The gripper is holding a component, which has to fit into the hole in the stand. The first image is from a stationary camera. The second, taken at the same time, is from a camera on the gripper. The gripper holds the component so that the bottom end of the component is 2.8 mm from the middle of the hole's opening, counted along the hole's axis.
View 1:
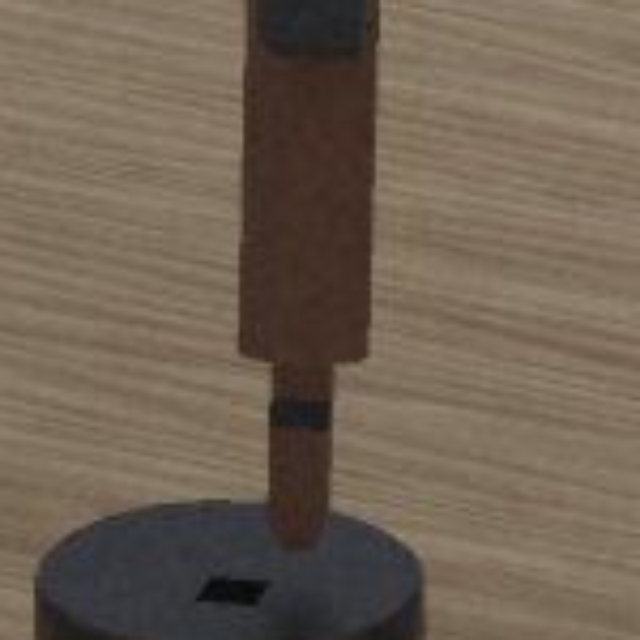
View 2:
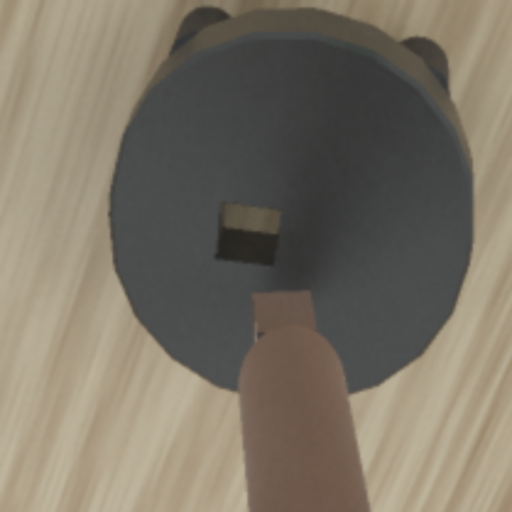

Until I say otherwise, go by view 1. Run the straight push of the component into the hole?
Not yet. Swing the component's tail end 6° closer to the camera, pivoting on its tip. Twist it 8° clockwise, as seen from its tail end. Shift the component 4.9 mm left and 1.9 mm closer to the camera. Then push it straight in.
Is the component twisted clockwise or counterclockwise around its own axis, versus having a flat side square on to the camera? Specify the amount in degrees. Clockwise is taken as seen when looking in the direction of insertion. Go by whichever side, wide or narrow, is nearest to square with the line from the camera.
Hard to tell from this view: somewhere between 20° clockwise and 15° counterclockwise. I'd look again from closer, or from another side.
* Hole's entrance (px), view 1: (232, 590)
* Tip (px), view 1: (298, 546)
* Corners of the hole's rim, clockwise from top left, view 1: (210, 575), (269, 581), (254, 606), (195, 600)
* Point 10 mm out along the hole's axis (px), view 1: (232, 469)
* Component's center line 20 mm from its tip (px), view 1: (305, 292)
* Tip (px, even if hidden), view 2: (280, 306)
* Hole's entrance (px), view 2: (247, 235)
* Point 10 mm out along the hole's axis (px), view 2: (237, 283)
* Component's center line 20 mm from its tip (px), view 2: (296, 419)
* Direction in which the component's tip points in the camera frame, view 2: [-0.11, -0.53, 0.84]
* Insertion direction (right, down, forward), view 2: [0.00, -0.53, 0.85]
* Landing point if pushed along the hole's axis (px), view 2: (282, 293)
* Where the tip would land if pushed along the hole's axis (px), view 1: (297, 580)
